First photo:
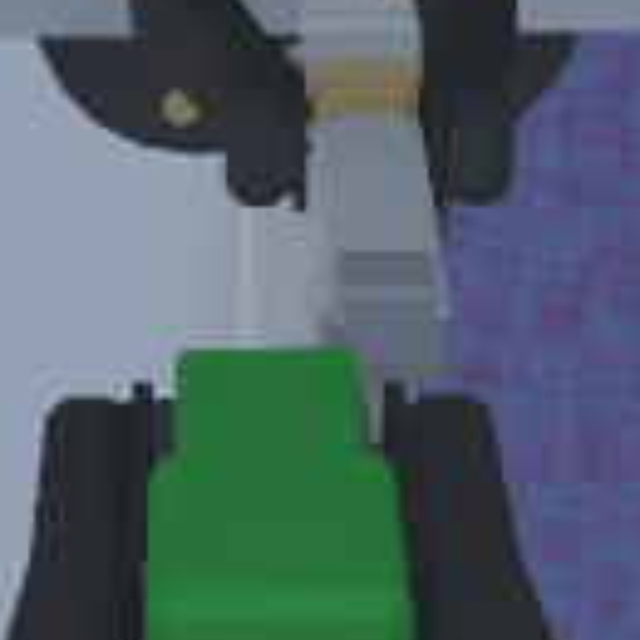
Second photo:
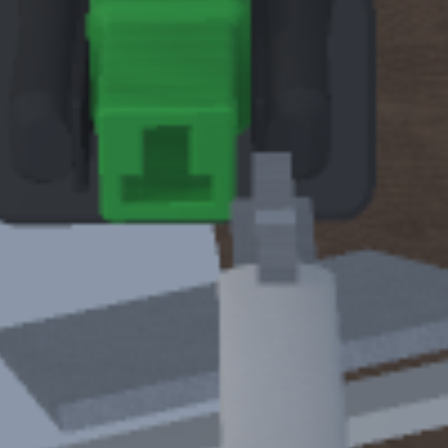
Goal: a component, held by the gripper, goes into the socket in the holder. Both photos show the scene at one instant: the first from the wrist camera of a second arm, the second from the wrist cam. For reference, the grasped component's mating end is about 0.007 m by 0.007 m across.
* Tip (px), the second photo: (271, 183)
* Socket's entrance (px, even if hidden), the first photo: (265, 422)
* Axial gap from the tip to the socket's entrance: 3.0 mm
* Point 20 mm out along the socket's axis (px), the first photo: (259, 286)
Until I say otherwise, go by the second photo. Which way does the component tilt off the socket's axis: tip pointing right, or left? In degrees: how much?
Left, 1°
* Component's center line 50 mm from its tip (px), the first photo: (363, 112)
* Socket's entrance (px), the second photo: (167, 167)
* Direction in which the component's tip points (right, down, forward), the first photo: [-0.03, 0.51, -0.86]
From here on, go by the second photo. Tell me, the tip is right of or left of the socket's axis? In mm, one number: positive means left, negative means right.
-9.1
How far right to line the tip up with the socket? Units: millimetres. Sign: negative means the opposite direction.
-9.1
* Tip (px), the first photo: (395, 403)
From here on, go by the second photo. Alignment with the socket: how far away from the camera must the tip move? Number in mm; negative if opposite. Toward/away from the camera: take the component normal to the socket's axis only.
0.4
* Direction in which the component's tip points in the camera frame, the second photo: [0.02, -0.67, 0.74]
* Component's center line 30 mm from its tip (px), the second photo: (282, 410)
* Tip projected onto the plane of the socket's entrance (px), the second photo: (270, 163)
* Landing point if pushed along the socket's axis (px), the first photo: (398, 426)
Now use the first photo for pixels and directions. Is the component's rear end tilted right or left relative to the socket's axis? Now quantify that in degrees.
Right, 1°
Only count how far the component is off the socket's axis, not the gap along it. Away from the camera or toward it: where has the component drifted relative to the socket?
Away from it
